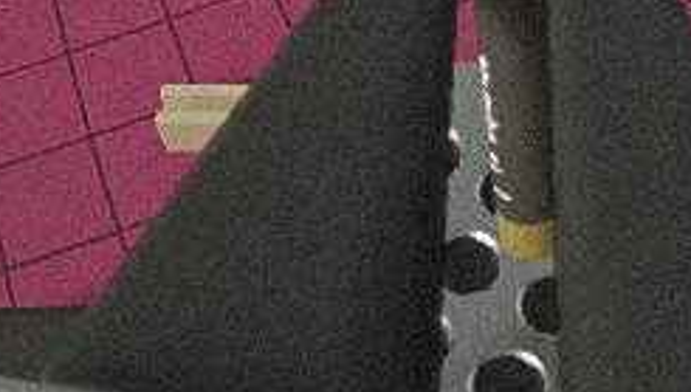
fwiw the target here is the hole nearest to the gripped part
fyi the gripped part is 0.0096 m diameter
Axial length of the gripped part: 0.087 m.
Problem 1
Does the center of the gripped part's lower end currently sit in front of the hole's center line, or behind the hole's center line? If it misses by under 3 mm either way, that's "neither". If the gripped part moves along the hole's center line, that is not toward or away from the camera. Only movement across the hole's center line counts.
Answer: neither
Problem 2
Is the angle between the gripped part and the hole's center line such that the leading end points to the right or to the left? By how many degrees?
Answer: right, 3°
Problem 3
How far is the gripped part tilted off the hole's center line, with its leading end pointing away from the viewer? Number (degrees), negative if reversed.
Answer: -11
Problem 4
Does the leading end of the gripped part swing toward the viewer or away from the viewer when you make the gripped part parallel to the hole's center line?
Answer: away
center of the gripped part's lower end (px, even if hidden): (533, 240)
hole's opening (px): (555, 303)
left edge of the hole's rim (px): (520, 303)
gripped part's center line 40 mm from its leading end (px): (514, 28)
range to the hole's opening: 17.9 cm
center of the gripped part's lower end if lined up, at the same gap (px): (556, 241)
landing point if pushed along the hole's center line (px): (535, 302)
